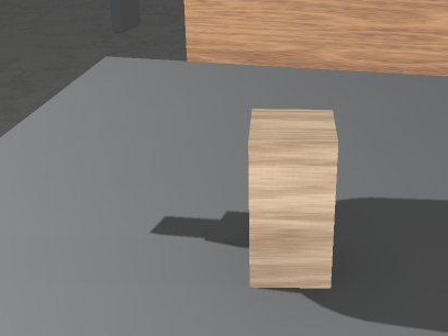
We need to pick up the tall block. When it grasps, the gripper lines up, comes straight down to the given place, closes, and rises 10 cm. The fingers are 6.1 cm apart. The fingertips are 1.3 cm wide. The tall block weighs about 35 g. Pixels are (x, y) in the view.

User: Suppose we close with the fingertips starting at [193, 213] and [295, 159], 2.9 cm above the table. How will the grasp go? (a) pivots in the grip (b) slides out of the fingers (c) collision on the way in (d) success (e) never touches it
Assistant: b
